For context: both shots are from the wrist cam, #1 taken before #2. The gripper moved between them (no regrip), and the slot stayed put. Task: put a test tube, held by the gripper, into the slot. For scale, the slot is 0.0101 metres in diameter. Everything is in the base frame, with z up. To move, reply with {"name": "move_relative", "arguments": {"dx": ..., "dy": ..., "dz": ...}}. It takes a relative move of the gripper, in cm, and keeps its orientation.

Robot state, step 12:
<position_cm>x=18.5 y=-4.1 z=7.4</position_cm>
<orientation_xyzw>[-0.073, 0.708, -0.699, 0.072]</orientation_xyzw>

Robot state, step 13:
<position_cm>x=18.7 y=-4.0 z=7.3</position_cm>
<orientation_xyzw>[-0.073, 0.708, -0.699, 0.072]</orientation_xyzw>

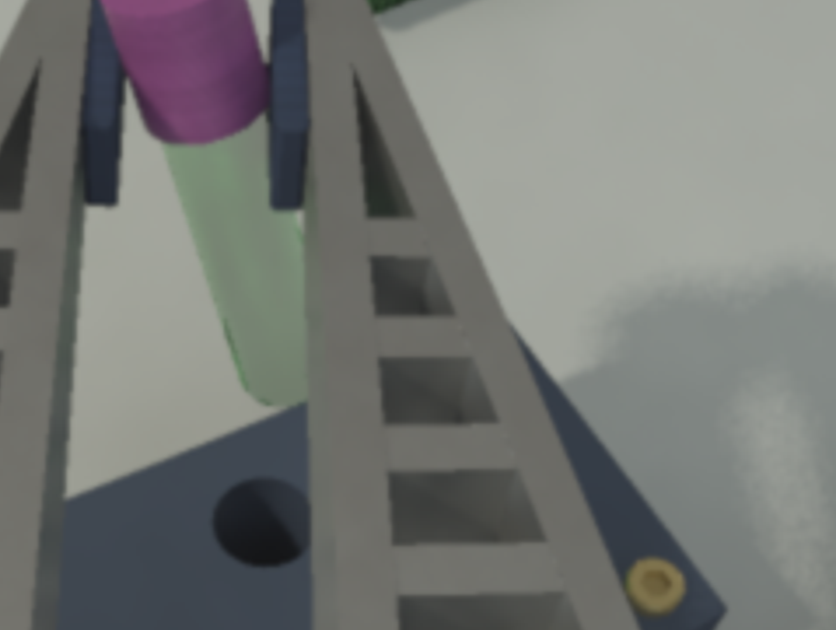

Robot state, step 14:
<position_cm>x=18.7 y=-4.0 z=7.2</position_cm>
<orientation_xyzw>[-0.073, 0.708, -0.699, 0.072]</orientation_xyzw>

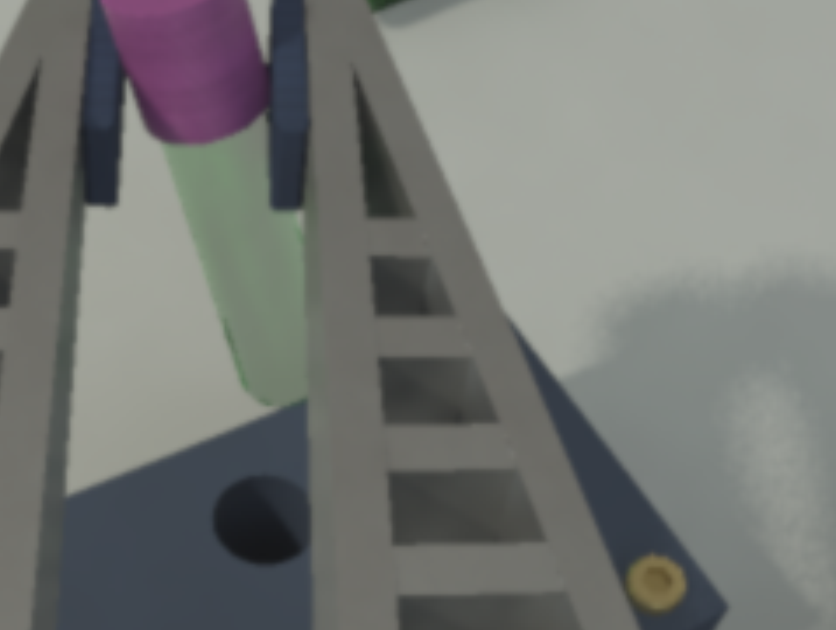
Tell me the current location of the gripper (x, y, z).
x=18.7 y=-4.0 z=7.2
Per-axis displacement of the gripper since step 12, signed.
x=0.2 y=0.1 z=-0.2
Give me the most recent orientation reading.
[-0.073, 0.708, -0.699, 0.072]
